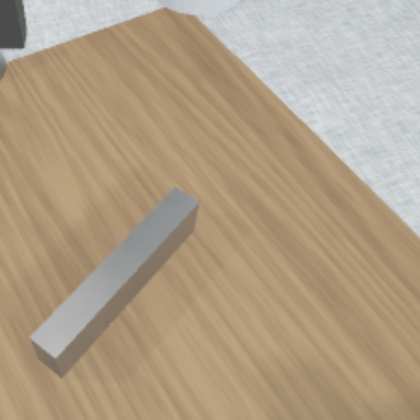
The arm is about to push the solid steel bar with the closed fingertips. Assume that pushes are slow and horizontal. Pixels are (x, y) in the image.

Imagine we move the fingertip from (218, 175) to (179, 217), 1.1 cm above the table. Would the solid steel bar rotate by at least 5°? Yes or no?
No
